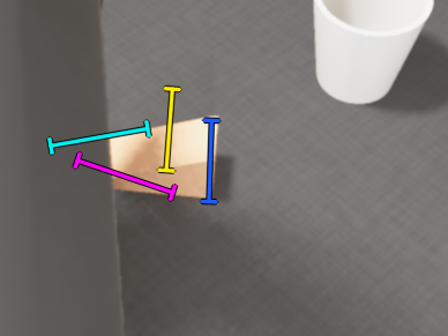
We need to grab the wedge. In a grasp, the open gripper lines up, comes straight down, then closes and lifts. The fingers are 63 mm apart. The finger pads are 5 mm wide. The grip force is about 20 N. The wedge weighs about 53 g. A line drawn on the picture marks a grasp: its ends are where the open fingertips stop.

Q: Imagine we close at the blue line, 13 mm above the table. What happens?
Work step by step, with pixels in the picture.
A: Open fingertips: [208, 201] and [211, 120]
Way in: clear.
The fingers overlap it by 26 mm from their tips.
Width at the pads: 33 mm
Once gripped, the pads press on it head-on.
Weight: about 53 g
Center of mass: [167, 159], 28 mm horizontally from the middle of where it's gripped
The pads can hold that.
Answer: It's held firmly, and lifts cleanly.
